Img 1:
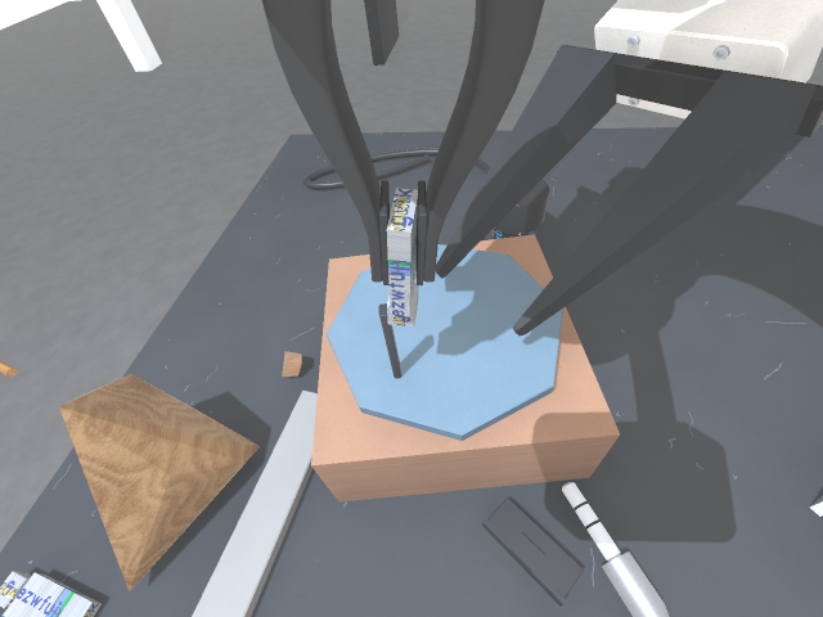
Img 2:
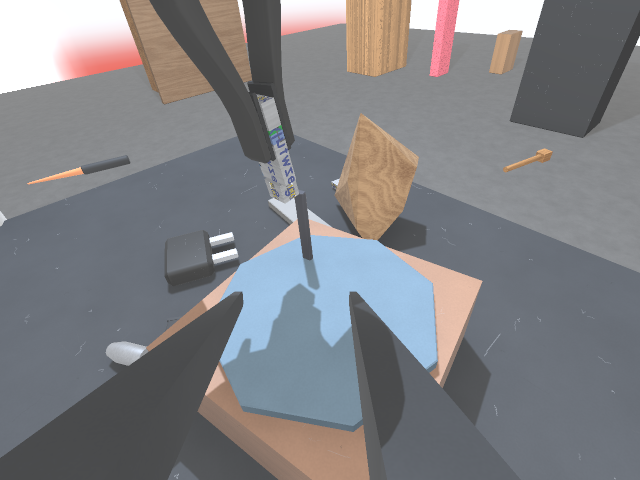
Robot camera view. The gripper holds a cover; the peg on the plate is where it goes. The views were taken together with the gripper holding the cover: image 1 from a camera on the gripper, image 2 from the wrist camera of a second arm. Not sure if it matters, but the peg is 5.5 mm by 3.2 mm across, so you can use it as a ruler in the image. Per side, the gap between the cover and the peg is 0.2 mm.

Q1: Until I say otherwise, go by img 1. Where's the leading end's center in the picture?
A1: [403, 312]

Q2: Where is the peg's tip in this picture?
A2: [383, 309]

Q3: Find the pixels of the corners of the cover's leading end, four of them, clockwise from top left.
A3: [392, 298], [418, 300], [414, 327], [387, 324]

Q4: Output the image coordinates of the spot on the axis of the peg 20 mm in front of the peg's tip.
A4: [374, 266]

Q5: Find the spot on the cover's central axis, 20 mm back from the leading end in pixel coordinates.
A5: [403, 271]

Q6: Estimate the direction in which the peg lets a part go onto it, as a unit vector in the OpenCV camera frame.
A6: [0.11, 0.65, 0.75]

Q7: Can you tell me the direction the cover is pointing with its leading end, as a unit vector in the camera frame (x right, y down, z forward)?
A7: [0.00, 0.61, 0.80]

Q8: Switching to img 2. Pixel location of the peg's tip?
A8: [299, 191]

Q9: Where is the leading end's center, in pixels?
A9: [284, 195]

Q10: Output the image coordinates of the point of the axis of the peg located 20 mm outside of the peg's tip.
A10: [294, 150]

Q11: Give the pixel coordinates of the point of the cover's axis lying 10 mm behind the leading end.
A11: [278, 176]

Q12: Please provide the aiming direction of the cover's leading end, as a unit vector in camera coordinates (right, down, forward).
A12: [0.17, 0.73, 0.66]

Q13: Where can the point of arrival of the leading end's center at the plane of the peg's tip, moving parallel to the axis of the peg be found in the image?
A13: [285, 196]

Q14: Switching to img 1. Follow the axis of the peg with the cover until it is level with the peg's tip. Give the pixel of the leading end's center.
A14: [403, 314]

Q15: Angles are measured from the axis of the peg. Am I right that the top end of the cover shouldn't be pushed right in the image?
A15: Yes

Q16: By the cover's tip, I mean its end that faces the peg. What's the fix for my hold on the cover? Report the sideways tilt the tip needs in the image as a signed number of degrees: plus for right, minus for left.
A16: 5°

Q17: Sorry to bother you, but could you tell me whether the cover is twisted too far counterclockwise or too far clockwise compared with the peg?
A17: Clockwise

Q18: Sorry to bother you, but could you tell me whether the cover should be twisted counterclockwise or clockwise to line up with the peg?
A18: Counterclockwise

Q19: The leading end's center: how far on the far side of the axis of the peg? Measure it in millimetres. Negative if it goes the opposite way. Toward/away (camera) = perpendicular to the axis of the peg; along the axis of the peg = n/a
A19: -3.8

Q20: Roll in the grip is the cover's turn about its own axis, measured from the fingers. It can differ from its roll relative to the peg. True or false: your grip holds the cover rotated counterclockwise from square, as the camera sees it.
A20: False

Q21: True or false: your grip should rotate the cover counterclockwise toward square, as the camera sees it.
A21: True

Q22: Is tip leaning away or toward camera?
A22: away

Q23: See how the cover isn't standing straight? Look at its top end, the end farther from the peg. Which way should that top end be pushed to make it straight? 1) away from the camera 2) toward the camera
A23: 1

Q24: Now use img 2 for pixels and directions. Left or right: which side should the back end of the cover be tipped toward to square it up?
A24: Right
